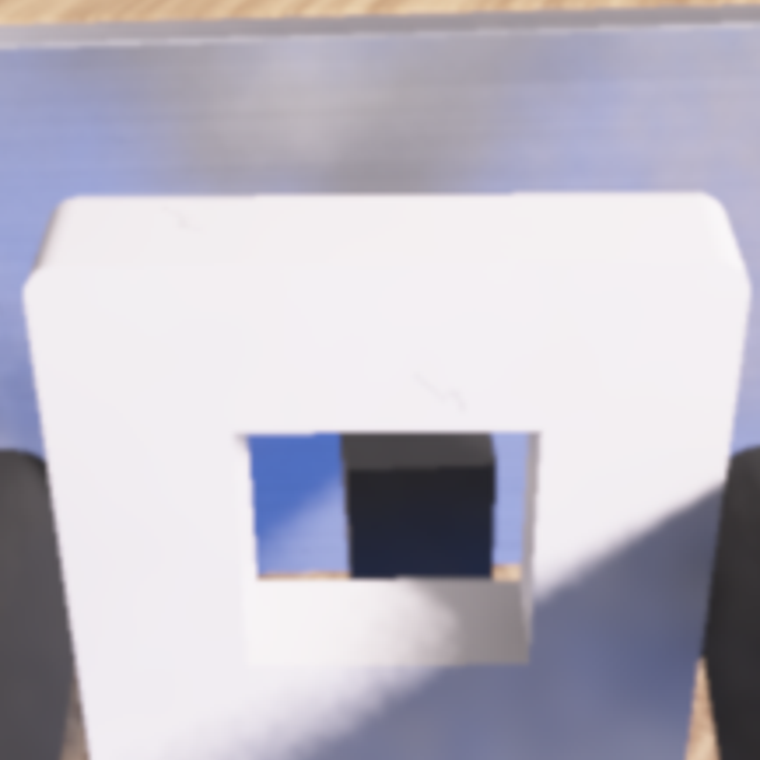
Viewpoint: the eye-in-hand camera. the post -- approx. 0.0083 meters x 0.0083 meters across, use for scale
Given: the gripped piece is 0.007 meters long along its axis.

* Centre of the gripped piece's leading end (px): (387,472)
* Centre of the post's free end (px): (421,528)
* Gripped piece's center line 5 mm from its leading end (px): (387,533)
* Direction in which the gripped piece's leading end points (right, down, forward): [0.00, -0.59, 0.81]
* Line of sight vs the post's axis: 37.2 deg
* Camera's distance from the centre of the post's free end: 9.7 cm
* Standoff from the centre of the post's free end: 7.4 mm
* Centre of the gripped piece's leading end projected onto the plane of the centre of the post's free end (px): (378,391)
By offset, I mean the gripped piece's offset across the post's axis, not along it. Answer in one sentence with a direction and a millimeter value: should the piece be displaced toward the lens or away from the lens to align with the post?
It should be displaced 9.3 mm away from the lens.
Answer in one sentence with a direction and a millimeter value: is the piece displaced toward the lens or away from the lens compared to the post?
It is displaced 9.3 mm toward the lens.
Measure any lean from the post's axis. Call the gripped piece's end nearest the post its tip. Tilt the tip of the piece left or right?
Left
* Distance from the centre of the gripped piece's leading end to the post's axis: 9.4 mm
